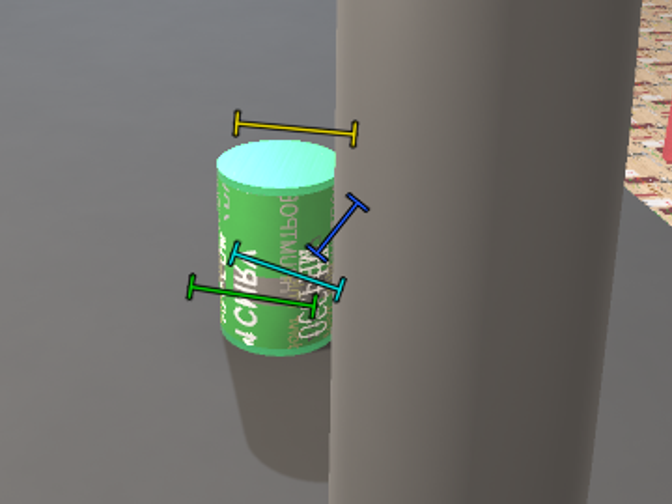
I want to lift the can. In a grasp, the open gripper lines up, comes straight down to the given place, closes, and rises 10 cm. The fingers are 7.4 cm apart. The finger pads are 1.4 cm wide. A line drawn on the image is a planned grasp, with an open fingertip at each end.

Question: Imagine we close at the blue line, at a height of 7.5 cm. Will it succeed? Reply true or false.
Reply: false
